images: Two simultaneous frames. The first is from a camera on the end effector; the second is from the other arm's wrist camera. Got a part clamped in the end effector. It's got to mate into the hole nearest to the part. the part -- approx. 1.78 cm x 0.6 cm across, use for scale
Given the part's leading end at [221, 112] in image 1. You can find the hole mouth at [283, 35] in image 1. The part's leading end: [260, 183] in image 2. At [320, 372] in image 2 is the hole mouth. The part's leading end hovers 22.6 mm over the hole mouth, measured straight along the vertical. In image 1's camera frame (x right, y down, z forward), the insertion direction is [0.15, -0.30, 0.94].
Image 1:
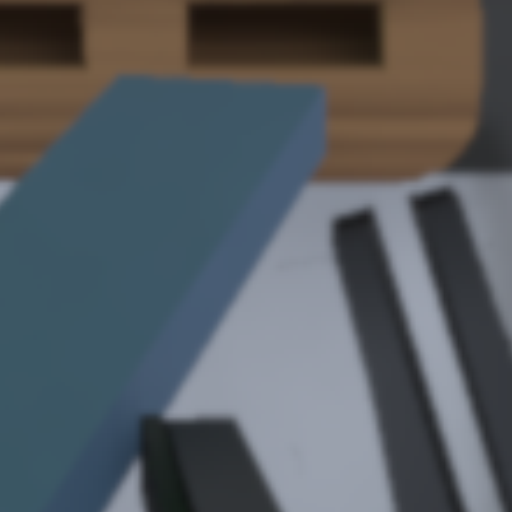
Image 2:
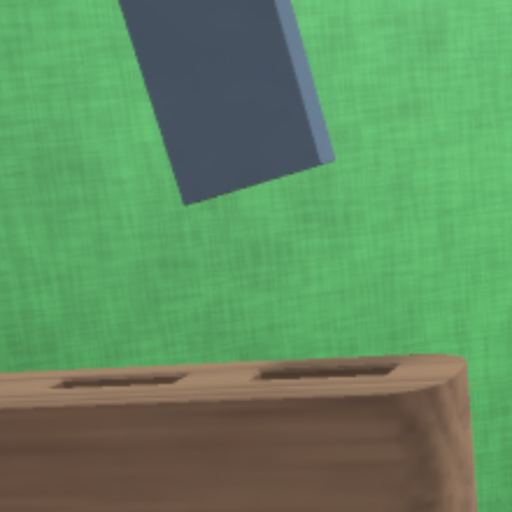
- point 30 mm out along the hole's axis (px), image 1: [276, 133]
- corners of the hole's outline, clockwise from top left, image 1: [185, 3], [382, 2], [381, 68], [186, 68]
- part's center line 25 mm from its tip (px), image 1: [145, 211]
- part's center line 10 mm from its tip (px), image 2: [233, 96]
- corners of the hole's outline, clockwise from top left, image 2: [243, 380], [260, 369], [397, 363], [384, 374]
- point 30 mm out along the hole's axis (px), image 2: [291, 113]
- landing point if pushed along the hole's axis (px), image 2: [283, 374]
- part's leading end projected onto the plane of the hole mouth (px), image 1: [232, 41]
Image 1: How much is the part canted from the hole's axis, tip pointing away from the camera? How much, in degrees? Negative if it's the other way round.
-1.8
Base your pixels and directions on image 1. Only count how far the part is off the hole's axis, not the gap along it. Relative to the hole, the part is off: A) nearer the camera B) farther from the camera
B
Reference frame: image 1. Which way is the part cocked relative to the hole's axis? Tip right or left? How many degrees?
10.7 degrees right
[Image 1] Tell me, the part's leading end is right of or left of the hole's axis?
left
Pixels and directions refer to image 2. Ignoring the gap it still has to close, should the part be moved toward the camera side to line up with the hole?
Yes
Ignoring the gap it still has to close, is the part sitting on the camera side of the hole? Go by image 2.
No
